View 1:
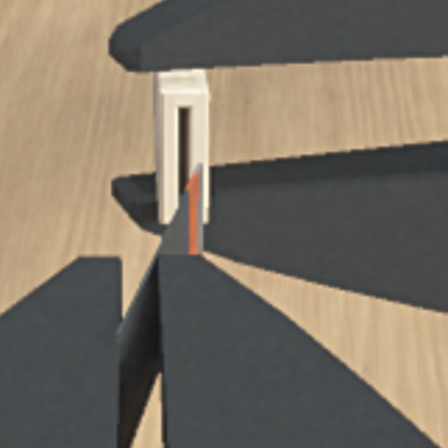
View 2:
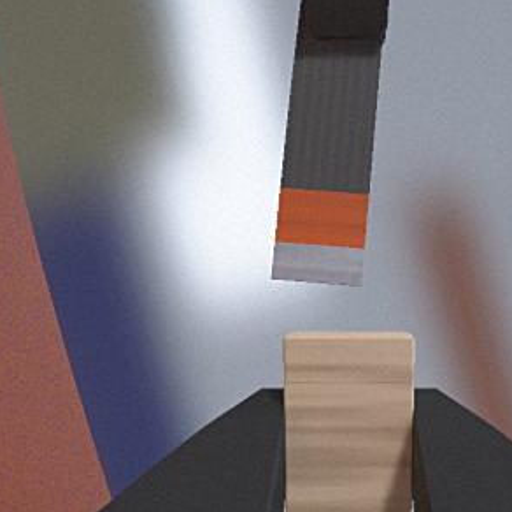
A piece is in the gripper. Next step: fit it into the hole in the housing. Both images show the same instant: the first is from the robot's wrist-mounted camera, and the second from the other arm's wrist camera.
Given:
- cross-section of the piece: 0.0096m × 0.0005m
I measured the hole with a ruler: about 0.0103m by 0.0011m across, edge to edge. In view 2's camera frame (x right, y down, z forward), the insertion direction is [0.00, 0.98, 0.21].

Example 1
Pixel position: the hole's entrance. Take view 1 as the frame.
[184, 159]
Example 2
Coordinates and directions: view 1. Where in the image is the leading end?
[200, 212]
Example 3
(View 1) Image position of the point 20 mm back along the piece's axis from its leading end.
[171, 279]
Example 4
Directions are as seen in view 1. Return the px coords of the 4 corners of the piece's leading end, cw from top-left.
[198, 162], [203, 162], [202, 261], [197, 261]
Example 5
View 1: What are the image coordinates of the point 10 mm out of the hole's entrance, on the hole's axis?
[189, 194]
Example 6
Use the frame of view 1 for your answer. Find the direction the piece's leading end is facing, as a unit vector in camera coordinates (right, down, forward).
[0.17, -0.36, 0.92]
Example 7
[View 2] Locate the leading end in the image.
[316, 282]
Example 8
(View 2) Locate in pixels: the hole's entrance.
[348, 333]
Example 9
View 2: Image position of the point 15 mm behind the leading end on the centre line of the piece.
[328, 148]
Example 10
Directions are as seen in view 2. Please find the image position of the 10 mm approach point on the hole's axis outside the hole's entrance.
[348, 240]
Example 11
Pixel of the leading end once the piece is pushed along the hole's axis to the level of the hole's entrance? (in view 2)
[316, 334]
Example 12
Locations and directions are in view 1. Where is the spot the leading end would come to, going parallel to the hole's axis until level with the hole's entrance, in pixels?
[197, 192]
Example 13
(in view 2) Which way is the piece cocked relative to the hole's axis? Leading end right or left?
Left
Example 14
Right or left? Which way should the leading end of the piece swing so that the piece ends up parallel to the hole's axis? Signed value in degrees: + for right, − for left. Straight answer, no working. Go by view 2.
5.0
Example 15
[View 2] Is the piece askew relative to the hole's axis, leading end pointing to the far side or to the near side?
Near side
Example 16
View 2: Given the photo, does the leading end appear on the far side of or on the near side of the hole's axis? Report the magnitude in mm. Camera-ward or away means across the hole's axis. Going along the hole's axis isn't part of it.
1.2 mm to the near side
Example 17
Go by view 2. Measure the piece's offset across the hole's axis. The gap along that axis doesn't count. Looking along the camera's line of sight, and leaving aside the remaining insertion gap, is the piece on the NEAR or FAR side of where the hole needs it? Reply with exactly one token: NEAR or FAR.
NEAR
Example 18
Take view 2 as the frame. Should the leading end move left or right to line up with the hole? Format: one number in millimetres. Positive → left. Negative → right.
-3.5
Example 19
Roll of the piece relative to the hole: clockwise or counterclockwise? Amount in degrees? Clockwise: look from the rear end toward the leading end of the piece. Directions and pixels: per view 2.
0.3° counterclockwise
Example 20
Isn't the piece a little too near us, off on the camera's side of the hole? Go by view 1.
No
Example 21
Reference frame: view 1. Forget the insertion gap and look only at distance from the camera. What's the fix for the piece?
Move it toward the camera.
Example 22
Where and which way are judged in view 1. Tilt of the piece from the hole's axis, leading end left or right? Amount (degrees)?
8.9° right
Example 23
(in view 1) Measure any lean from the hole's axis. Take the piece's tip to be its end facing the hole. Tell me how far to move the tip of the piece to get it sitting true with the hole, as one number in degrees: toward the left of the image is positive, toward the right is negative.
8.9°
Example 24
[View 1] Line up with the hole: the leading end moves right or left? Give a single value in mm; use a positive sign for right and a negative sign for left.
-0.8
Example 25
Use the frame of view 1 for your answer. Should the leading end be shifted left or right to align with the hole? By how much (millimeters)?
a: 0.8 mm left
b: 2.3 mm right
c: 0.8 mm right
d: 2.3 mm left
a
